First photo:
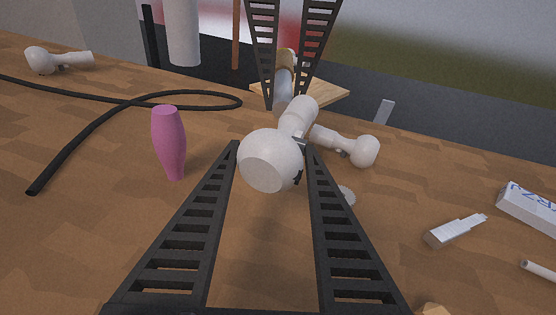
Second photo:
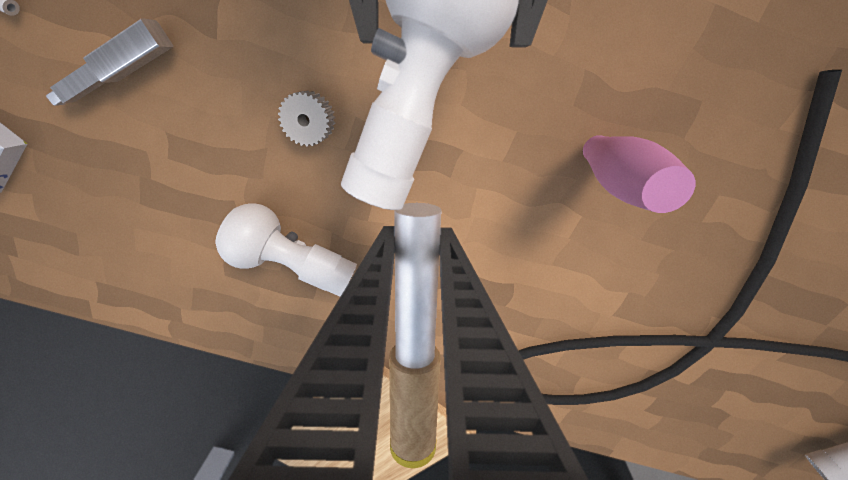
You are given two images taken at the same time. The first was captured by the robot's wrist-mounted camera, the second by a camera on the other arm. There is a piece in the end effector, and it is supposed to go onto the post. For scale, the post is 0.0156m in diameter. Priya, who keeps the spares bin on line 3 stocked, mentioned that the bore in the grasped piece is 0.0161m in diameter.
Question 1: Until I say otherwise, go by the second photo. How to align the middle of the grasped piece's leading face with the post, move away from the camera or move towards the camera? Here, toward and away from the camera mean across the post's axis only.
Away
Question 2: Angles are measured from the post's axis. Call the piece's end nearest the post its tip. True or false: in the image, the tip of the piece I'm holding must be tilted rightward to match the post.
True
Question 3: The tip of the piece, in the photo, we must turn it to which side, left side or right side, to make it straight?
right
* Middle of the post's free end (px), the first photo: (282, 111)
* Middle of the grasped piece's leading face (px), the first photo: (304, 108)
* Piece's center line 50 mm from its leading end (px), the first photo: (275, 152)
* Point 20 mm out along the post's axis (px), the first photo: (282, 126)
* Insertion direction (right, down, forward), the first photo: [0.03, -0.66, 0.75]
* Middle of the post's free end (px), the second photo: (418, 209)
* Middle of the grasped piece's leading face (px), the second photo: (372, 195)
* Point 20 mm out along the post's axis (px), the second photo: (419, 148)
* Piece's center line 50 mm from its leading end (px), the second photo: (438, 23)
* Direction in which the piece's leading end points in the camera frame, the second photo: [-0.39, 0.86, 0.32]
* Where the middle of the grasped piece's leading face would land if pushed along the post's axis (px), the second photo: (372, 215)
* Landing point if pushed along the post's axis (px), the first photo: (303, 103)
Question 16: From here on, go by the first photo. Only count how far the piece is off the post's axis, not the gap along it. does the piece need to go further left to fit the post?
yes
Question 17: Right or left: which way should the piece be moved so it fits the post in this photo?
left
